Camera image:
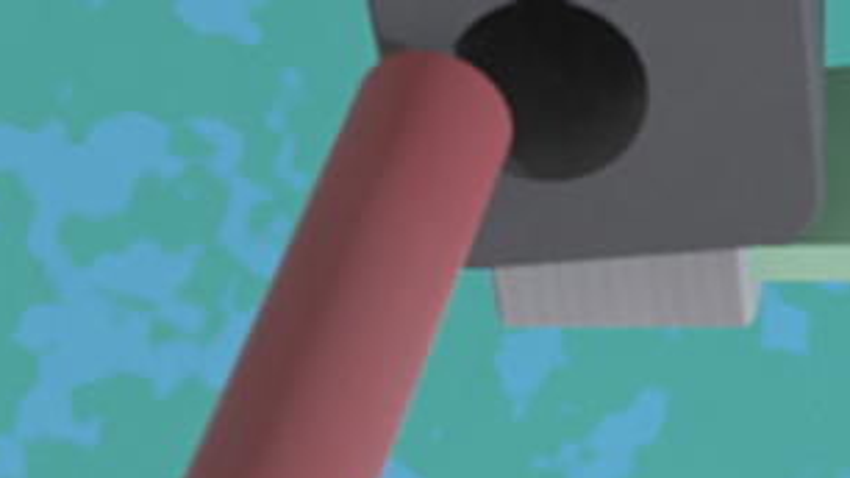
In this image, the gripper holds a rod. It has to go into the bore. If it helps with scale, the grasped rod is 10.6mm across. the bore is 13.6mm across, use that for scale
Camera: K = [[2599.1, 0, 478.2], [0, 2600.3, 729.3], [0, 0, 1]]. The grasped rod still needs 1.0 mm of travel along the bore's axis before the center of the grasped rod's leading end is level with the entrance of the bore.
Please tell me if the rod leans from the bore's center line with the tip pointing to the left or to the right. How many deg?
Right, 8°

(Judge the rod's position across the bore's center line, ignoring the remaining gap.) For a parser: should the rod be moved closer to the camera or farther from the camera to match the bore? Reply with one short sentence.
It should be moved closer to the camera.

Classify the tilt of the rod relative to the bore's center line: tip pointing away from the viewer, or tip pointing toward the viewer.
Toward

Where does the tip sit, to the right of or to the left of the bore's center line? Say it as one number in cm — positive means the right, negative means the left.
-0.68

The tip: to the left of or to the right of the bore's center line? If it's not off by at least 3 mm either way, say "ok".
Left
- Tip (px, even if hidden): [435, 111]
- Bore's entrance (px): [545, 92]
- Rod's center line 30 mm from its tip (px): [304, 427]
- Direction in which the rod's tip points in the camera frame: [0.25, -0.76, 0.60]
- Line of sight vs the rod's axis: 41°
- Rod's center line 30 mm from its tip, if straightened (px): [379, 392]
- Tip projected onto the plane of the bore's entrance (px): [437, 103]
